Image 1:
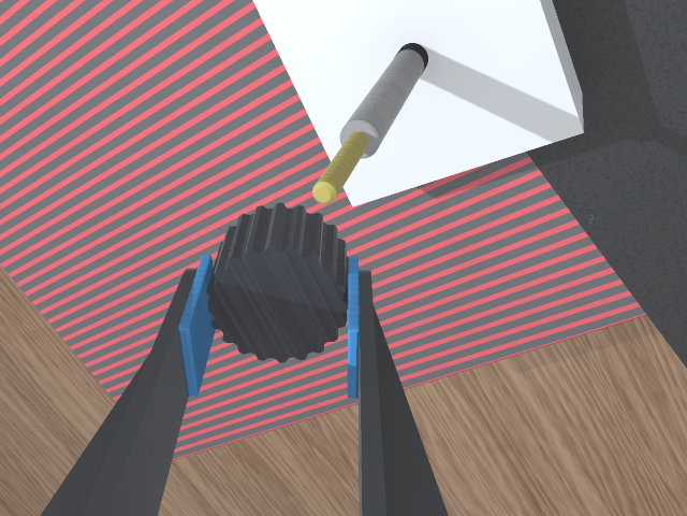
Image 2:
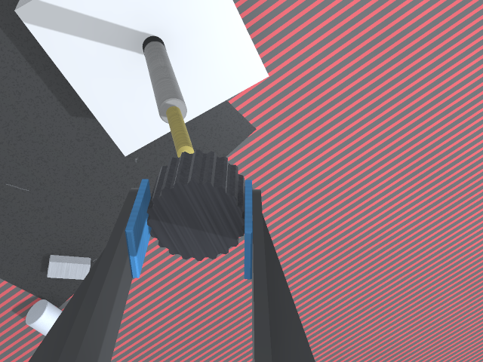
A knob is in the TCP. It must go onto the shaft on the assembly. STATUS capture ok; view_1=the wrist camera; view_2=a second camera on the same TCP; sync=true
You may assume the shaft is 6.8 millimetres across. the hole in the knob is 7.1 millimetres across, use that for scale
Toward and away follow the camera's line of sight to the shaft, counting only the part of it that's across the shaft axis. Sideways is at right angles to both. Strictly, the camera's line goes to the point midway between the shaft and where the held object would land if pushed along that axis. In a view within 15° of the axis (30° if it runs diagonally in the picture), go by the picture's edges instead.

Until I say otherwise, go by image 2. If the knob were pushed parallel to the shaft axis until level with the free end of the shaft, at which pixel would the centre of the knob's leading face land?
(187, 147)

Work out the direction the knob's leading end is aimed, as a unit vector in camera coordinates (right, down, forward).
[0.01, -0.53, 0.85]

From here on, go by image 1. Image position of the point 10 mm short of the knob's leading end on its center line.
(280, 284)

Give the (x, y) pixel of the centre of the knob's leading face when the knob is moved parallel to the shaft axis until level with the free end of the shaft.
(320, 205)

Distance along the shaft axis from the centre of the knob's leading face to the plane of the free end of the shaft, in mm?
30.1 mm

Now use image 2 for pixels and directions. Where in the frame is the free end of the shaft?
(186, 155)

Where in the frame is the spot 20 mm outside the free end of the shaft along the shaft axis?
(194, 182)

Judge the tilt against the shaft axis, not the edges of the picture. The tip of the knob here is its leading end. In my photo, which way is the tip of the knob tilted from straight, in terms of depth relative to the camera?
Away from the camera

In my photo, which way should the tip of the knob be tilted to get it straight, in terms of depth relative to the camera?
Toward the camera

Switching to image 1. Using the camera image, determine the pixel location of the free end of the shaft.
(323, 195)

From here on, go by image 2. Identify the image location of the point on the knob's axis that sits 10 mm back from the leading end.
(198, 206)

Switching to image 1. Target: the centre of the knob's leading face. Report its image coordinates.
(284, 260)

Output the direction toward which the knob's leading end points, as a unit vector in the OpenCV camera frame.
[0.01, -0.53, 0.85]

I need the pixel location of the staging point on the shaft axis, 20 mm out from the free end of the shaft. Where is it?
(300, 229)

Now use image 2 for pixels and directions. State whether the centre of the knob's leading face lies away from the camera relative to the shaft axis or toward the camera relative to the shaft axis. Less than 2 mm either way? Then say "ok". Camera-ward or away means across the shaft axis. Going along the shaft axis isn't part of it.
Toward

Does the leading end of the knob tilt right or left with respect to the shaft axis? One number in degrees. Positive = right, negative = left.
14

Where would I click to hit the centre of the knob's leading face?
(201, 189)
